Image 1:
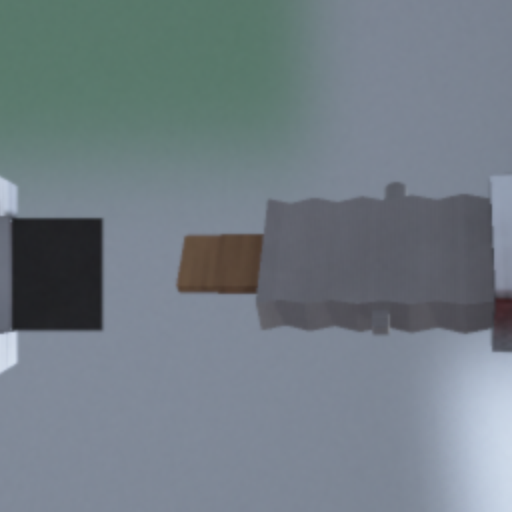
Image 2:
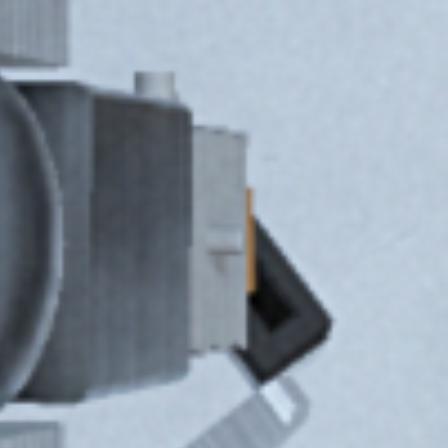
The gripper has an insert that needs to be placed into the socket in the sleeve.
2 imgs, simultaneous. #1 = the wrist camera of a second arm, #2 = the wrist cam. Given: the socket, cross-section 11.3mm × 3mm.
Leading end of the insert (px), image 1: [181, 263]
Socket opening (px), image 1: [102, 274]
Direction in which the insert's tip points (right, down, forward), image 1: [-0.93, 0.00, 0.36]
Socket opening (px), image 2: [248, 278]
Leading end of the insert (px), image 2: [244, 239]
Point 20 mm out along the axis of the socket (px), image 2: [252, 240]
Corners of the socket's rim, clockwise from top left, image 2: [204, 242], [227, 225], [294, 313], [270, 331]
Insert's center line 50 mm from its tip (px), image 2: [82, 241]
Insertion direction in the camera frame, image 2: [0.05, 0.21, 0.98]
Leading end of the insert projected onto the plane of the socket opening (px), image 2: [243, 262]
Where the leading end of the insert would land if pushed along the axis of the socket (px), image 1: [101, 263]
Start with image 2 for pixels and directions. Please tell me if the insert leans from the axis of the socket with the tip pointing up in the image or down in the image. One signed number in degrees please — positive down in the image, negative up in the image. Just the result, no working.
-11
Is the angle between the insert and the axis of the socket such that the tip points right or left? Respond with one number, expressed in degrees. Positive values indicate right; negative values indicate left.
15
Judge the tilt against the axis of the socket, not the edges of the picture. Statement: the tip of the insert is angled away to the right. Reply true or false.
true
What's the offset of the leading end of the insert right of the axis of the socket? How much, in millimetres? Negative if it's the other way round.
-0.5
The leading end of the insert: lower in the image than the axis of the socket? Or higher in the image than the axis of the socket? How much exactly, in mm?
Higher, 1.6 mm
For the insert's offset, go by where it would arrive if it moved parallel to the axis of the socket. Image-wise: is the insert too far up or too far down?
Too far up
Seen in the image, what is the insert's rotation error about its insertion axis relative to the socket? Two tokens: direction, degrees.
clockwise 38
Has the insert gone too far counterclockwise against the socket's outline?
No
